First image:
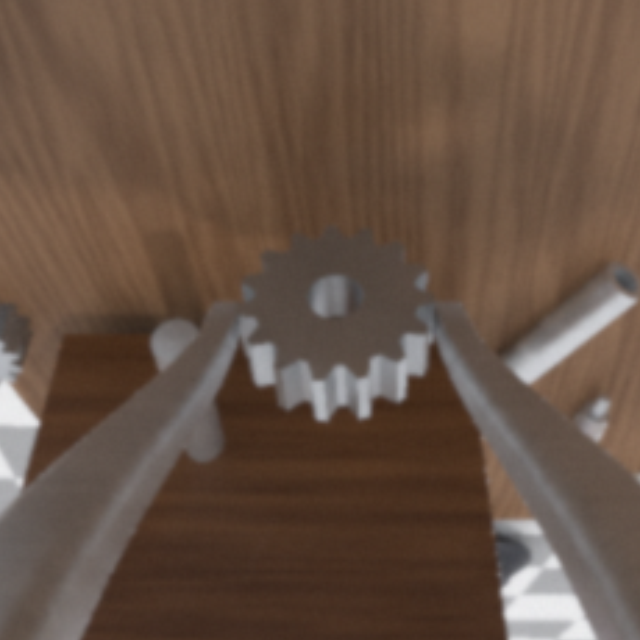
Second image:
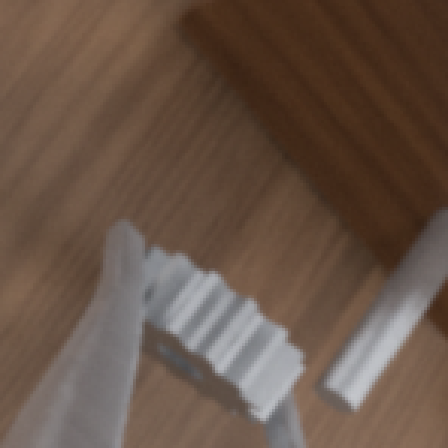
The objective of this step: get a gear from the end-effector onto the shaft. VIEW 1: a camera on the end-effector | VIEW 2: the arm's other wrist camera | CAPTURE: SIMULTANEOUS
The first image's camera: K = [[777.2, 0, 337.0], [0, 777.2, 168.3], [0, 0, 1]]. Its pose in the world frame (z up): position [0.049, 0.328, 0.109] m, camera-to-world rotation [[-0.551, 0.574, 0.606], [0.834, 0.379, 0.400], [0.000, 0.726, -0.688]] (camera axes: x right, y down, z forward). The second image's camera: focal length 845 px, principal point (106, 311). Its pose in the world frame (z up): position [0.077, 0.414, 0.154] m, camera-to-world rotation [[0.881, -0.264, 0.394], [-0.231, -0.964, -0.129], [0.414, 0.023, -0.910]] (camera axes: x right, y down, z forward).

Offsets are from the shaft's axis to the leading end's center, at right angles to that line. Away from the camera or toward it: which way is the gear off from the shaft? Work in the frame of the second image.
toward
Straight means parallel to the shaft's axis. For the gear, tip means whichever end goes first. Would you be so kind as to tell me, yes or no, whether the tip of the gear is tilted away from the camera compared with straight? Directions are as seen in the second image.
No
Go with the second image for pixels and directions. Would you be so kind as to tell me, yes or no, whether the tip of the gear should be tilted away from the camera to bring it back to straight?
Yes
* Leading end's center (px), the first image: (338, 336)
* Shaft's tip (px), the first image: (175, 339)
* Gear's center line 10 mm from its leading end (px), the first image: (335, 299)
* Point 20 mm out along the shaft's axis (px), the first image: (156, 273)
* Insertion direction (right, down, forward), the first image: [0.00, 0.69, 0.73]
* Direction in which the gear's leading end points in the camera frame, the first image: [0.04, 0.75, 0.66]
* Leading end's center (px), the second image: (220, 310)
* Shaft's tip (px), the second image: (333, 399)
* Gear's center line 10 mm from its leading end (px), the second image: (183, 358)
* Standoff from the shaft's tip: 4.5 mm
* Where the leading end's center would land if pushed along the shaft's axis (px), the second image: (236, 289)
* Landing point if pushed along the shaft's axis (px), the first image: (338, 350)
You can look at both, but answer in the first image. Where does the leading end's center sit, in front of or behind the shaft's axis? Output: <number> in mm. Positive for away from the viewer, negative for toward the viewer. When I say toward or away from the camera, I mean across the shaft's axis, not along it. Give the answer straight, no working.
-7.8
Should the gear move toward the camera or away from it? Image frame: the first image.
away
